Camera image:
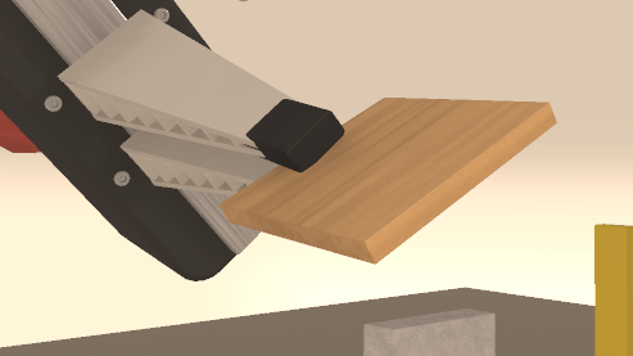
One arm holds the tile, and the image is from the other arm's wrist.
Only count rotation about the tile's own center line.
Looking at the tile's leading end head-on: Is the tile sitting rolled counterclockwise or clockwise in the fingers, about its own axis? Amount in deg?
Clockwise, 13°
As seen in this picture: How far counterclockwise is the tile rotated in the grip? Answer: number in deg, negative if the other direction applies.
-13
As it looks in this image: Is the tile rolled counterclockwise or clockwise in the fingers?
Clockwise
